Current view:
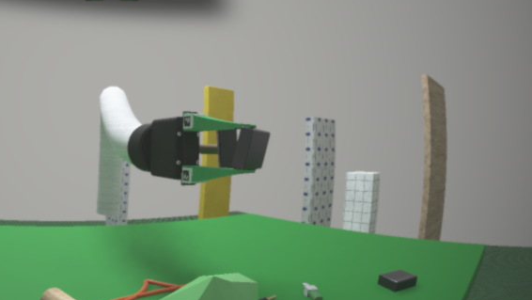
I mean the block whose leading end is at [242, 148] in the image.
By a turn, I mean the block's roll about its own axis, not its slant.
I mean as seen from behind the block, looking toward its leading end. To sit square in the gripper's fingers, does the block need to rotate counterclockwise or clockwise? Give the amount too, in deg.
Clockwise, 15°

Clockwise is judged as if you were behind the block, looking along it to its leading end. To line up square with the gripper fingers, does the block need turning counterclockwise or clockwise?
Clockwise

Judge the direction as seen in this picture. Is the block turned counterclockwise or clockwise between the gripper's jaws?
Clockwise

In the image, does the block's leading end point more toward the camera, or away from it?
Toward
